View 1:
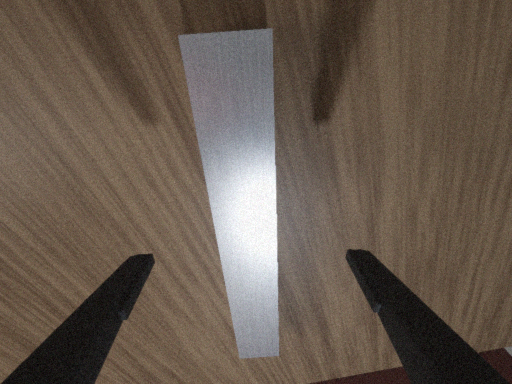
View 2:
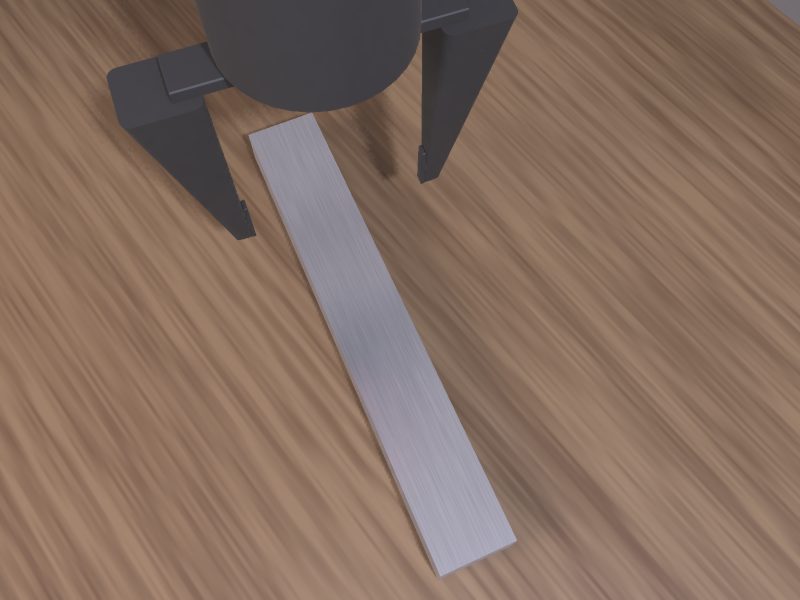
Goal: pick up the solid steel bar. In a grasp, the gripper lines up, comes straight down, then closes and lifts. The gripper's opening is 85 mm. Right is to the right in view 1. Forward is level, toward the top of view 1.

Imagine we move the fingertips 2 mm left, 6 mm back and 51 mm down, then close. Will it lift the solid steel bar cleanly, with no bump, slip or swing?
No

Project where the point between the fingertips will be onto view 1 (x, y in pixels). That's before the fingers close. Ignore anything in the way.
(247, 205)

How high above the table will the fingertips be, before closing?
11 mm

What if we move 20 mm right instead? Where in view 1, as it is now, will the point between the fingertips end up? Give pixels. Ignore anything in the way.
(297, 254)

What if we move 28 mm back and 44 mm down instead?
(250, 238)

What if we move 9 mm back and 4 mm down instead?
(251, 264)

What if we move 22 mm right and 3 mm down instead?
(298, 249)

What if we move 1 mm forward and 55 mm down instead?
(250, 193)

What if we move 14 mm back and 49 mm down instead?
(251, 216)

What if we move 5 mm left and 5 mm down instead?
(241, 247)
